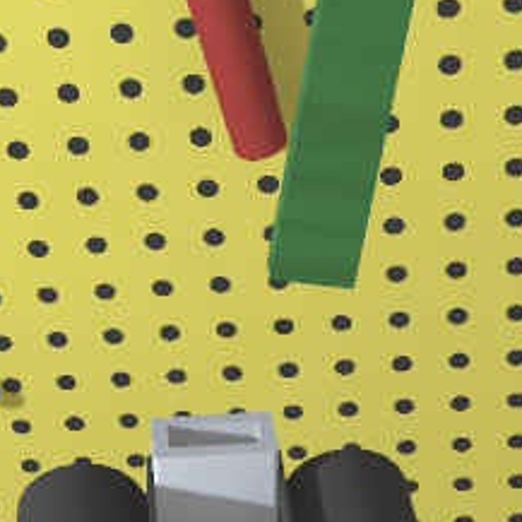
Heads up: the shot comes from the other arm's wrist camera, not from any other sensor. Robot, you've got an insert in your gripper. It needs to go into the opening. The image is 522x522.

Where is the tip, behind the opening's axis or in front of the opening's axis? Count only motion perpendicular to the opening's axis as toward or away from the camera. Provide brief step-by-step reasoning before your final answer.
Tip at [309, 279], opening at [213, 434]
Gap along the axis ≈ 18.2 mm
Pushed straight in, it lands at [307, 454]
Its miss has a component of 19.2 px toward the viewer
Scale that way ≈ 6.01 px/mm
Offset = 19.2 / 6.01 = 3.2 mm
Answer: in front
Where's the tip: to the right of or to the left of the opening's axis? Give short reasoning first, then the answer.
Tip at [309, 279], opening at [213, 434]
Gap along the axis ≈ 18.2 mm
Pushed straight in, it lands at [307, 454]
Its miss has a component of 94.2 px to the right
Scale that way ≈ 10.55 px/mm
Offset = 94.2 / 10.55 = 8.9 mm
Answer: right
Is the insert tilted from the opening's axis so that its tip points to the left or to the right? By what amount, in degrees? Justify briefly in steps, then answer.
Tip at [309, 279]
20 mm back along its center line: [351, 68]
If it were straight, that would be at [311, 67]
The difference has a component of 40.0 px to the right
At about 11.75 px/mm, that's 40.0 / 11.75 = 3.4 mm
Its tail end leans asin(3.4 / 20) = 10° that way, so its tip points to the left
Answer: 10° left
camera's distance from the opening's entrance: 14.2 cm
